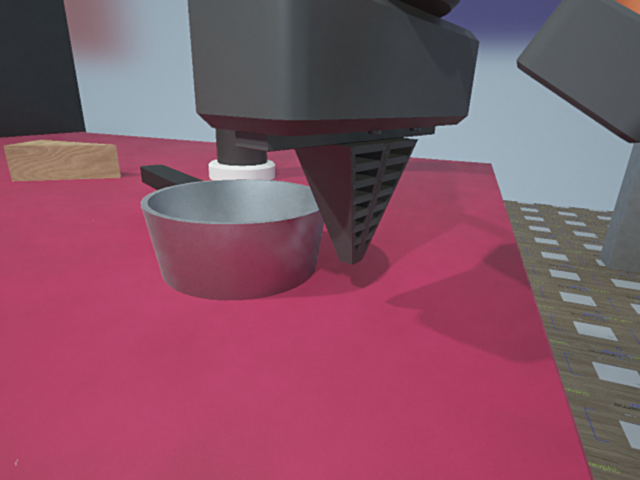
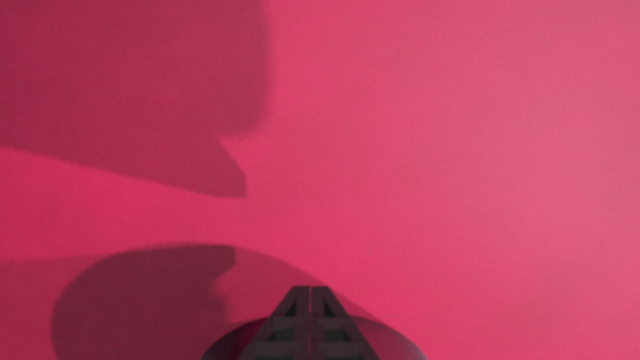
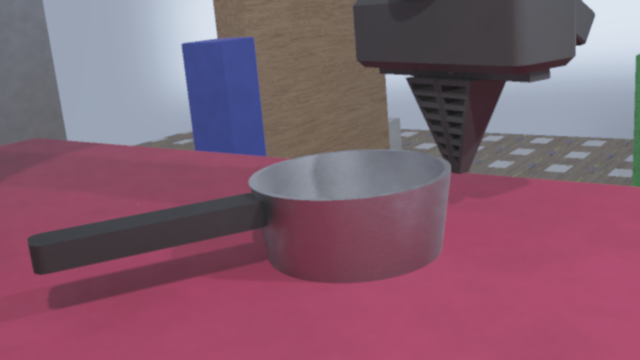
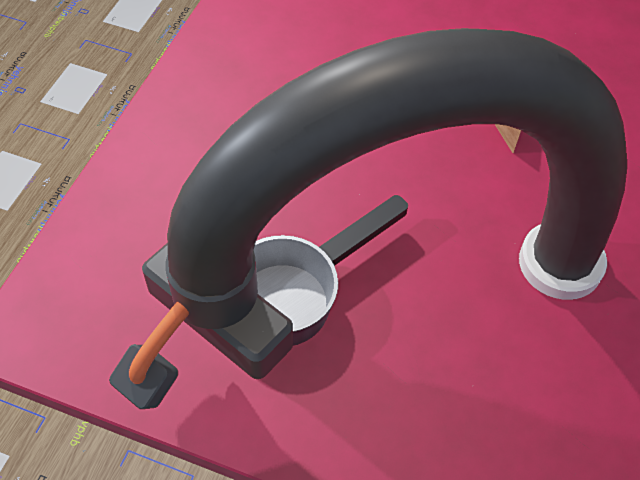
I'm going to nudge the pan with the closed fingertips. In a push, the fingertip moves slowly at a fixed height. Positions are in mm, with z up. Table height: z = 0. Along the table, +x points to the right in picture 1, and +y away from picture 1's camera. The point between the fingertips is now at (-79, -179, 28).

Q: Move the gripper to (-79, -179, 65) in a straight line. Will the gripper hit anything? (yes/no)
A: no
